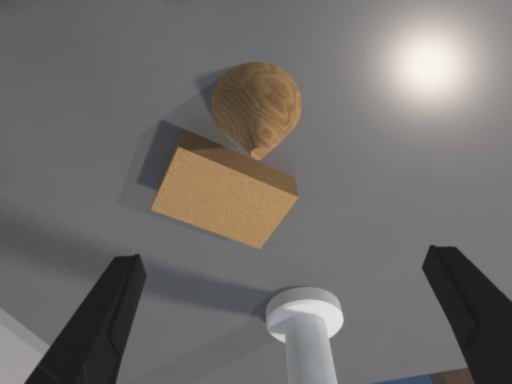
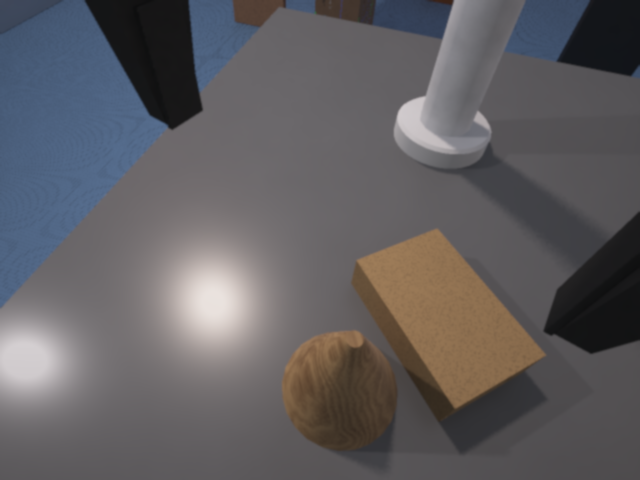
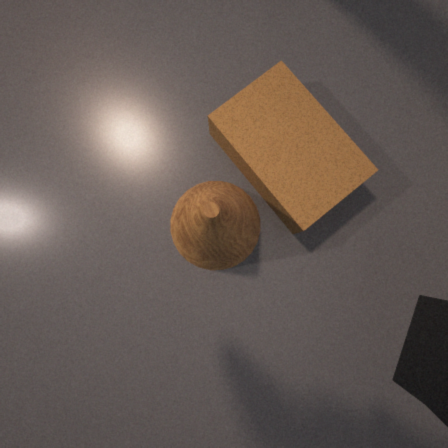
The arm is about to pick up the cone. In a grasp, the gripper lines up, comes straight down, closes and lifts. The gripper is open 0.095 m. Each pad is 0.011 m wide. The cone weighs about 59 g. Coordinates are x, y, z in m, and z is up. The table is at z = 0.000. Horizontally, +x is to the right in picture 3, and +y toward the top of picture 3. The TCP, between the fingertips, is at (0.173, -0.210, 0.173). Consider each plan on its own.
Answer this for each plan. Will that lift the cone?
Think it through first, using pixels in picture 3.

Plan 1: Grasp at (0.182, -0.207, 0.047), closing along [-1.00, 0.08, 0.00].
Open fingertips: (124, 231) and (284, 244)
Their height above the table: 0.047 m
Way in: clear.
The fingers overlap it by 0.012 m from their tips.
They meet a corner or a slope.
That's too steep for friction to hold.
Answer: No

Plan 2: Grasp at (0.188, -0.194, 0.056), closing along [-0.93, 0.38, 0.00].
Open fingertips: (136, 182) and (292, 245)
Their height above the table: 0.056 m
Way in: clear.
The fingers overlap it by 0.013 m from their tips.
Width at the pads: 0.019 m
Once gripped, the pads press on it about 25° from head-on.
Weight: about 59 g
Center of mass: (214, 221), 0.000 m horizontally from the middle of where it's gripped
The pads can hold that.
Answer: Yes

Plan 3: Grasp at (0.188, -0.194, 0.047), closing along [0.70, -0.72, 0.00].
Open fingertips: (159, 160) and (269, 274)
Their height above the table: 0.047 m
Way in: clear.
The fingers overlap it by 0.021 m from their tips.
Width at the pads: 0.026 m
Once gripped, the pads press on it about 25° from head-on.
Weight: about 59 g
Center of mass: (214, 221), 0.001 m horizontally from the middle of where it's gripped
The pads can hold that.
Answer: Yes

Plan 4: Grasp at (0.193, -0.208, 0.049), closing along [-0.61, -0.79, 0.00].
Open fingertips: (170, 305) and (269, 175)
Their height above the table: 0.049 m
Way in: clear.
The fingers overlap it by 0.013 m from their tips.
They meet a corner or a slope.
That's too steep for friction to hold.
Answer: No

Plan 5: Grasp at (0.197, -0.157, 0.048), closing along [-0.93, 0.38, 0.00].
Open fingertips: (157, 127) and (302, 184)
Their height above the table: 0.048 m
Way in: clear.
Between the pads: nothing. They close 0.019 m to the side of it.
Answer: No

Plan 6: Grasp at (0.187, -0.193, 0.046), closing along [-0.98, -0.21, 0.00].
Open fingertips: (133, 231) and (288, 199)
Their height above the table: 0.046 m
Way in: clear.
The fingers overlap it by 0.023 m from their tips.
Width at the pads: 0.027 m
Once gripped, the pads press on it about 25° from head-on.
Weight: about 59 g
Center of mass: (214, 221), 0.001 m horizontally from the middle of where it's gripped
The pads can hold that.
Answer: Yes
